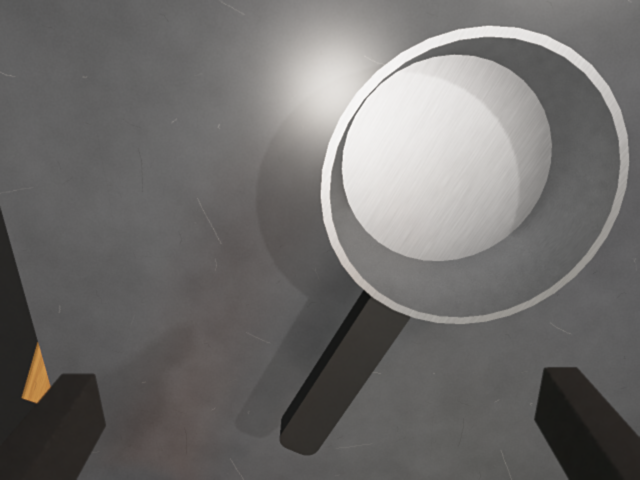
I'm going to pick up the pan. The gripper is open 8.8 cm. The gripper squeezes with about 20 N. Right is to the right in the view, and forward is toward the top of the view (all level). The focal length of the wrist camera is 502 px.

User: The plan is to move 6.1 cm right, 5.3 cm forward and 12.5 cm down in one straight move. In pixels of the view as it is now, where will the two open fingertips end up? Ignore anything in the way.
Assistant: [360, 78] and [582, 76]

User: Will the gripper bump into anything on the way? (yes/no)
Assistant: yes
